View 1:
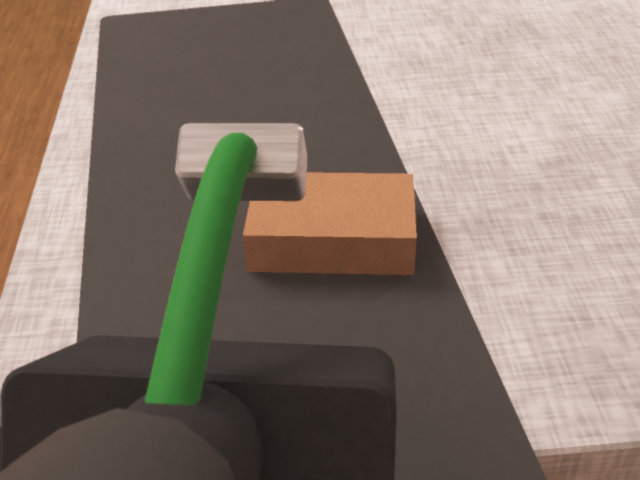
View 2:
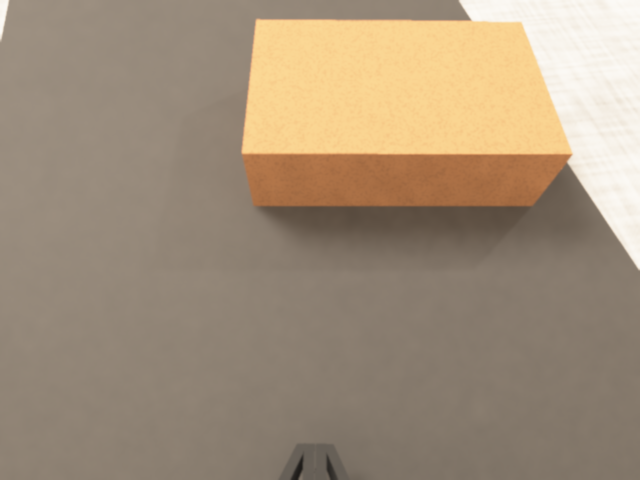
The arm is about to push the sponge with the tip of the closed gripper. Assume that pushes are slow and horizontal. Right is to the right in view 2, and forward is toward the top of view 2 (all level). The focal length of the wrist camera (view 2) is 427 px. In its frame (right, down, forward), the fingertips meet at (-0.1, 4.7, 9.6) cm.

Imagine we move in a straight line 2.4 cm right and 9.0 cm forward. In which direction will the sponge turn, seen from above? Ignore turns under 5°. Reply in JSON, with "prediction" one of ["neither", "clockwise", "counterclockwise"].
{"prediction": "neither"}

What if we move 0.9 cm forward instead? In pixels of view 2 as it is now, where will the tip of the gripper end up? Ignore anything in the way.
(315, 406)

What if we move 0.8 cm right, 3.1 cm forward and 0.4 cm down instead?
(345, 323)
